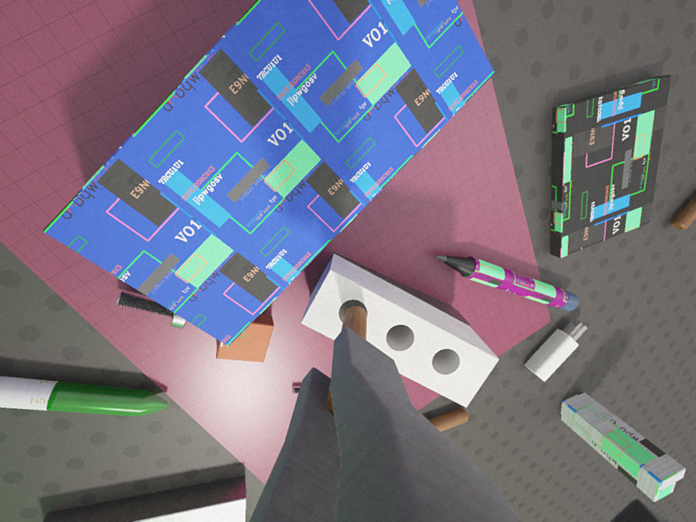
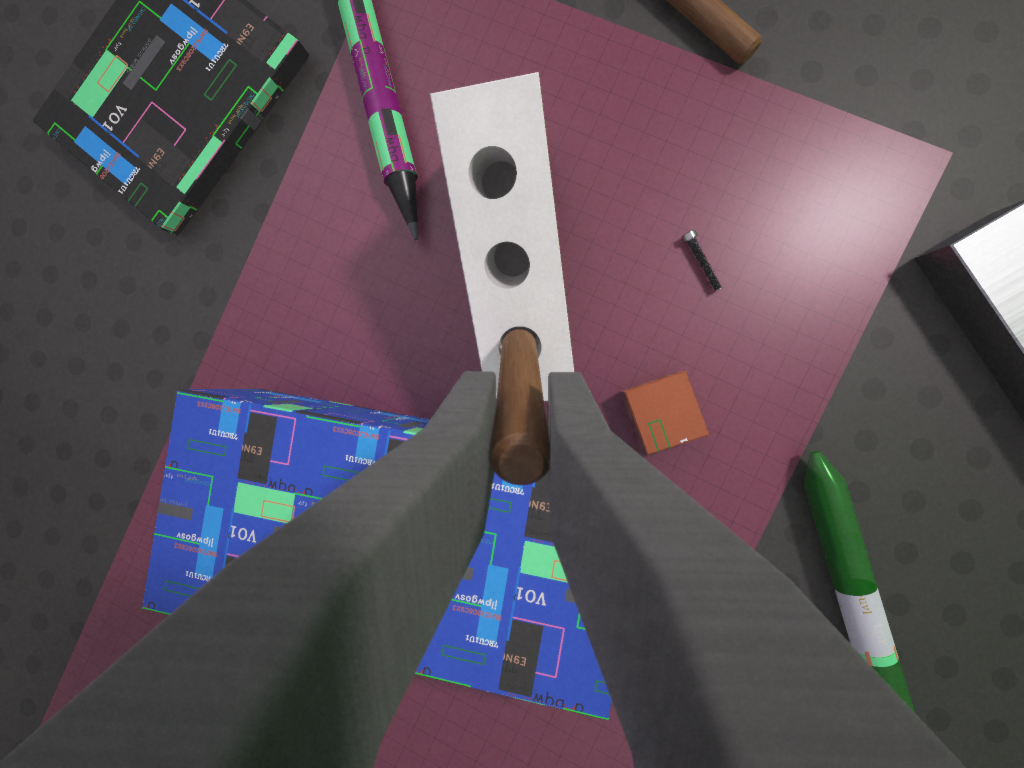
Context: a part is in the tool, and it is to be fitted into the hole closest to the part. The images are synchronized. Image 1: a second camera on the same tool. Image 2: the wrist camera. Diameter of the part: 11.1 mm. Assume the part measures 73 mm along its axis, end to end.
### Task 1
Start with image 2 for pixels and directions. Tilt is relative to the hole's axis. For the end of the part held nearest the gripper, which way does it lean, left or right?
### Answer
right
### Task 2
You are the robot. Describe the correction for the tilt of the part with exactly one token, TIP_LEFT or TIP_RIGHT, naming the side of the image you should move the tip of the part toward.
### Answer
TIP_RIGHT
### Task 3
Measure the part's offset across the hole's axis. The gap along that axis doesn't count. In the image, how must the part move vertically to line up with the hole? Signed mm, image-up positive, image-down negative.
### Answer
-1.3 mm
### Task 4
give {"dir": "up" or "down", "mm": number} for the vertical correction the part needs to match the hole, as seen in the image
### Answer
{"dir": "down", "mm": 1.3}
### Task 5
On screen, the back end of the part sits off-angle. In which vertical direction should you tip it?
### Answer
Up
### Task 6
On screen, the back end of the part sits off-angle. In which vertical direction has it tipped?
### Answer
Down
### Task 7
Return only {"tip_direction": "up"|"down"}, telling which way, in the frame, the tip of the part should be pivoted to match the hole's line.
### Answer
{"tip_direction": "down"}
